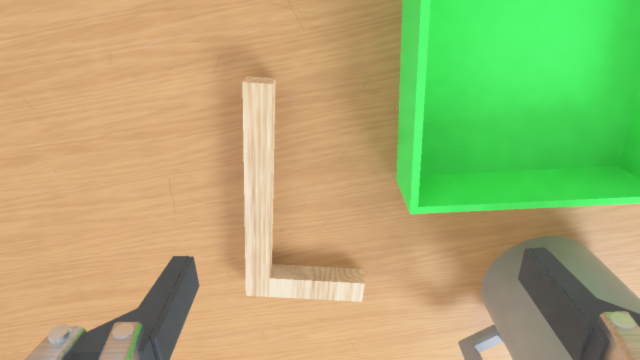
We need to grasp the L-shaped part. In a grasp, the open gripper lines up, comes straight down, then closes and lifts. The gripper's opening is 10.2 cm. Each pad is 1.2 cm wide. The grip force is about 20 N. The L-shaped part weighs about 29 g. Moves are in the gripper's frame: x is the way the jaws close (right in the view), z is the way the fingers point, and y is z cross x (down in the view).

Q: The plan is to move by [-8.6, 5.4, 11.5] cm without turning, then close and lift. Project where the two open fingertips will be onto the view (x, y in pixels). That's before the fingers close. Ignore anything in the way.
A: [125, 227] and [285, 223]

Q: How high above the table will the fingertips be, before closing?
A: 0.7 cm

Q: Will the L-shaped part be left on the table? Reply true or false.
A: false

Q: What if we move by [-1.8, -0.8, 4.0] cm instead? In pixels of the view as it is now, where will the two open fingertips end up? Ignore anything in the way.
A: [176, 191] and [434, 185]

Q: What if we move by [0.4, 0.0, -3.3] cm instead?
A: [174, 357] and [598, 348]

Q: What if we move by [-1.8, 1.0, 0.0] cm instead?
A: [146, 295] and [459, 288]

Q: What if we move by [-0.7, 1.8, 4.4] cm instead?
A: [216, 240] and [451, 234]

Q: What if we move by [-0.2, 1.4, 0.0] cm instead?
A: [197, 305] and [506, 298]

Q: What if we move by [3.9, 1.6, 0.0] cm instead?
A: [320, 306] and [629, 300]
